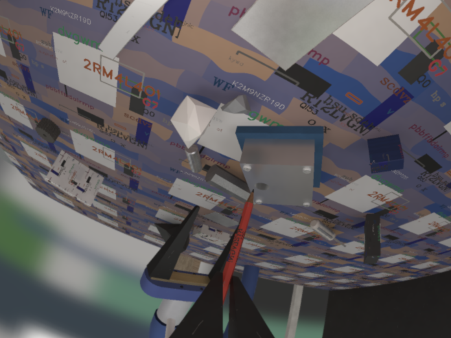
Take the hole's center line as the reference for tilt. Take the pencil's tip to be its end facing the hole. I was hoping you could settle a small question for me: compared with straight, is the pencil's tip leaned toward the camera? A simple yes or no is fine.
No
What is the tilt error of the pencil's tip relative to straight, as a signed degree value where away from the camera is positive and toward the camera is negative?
+4°
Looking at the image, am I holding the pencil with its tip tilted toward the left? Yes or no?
No
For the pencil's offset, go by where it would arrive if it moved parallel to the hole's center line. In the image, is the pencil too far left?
Yes
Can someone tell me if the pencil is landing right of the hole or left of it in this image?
It's landing left of it.
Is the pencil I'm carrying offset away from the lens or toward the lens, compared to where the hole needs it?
It's offset toward the lens.
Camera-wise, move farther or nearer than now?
Farther
